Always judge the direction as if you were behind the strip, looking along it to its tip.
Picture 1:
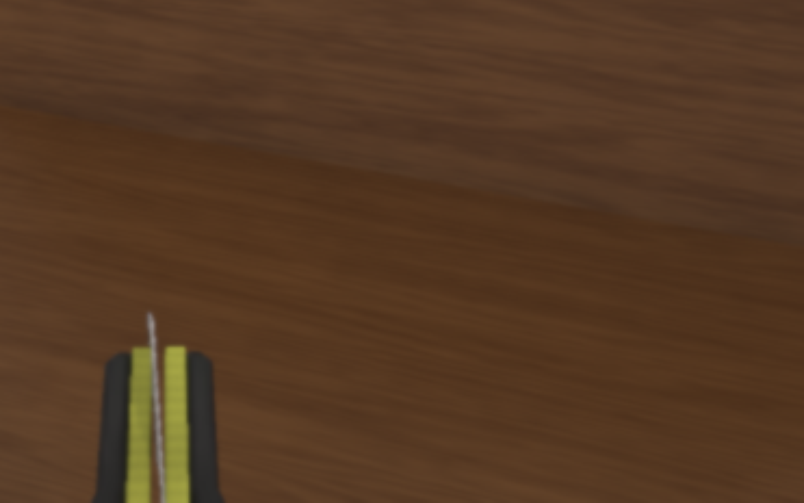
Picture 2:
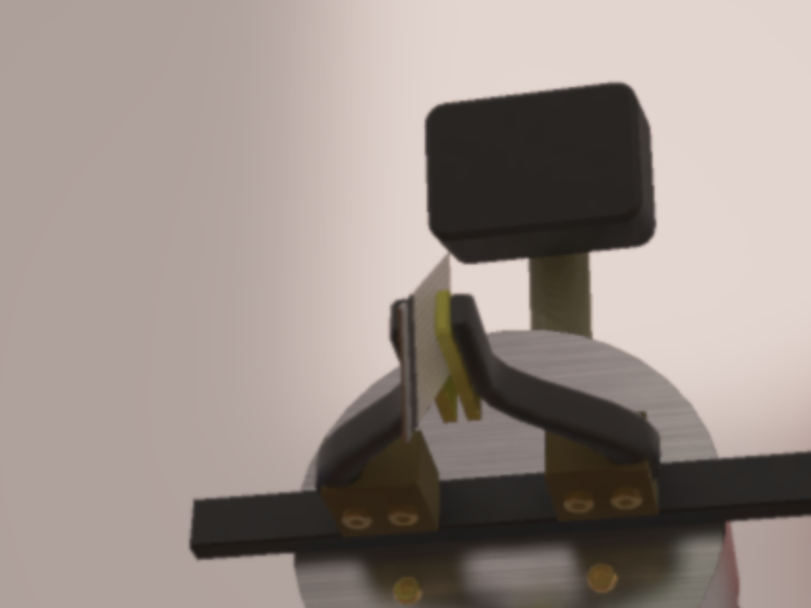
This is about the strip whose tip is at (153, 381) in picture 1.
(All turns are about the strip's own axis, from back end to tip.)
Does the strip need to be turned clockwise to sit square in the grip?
yes

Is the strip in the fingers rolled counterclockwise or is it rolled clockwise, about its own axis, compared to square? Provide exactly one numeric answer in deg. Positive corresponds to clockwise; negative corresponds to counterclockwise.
-5
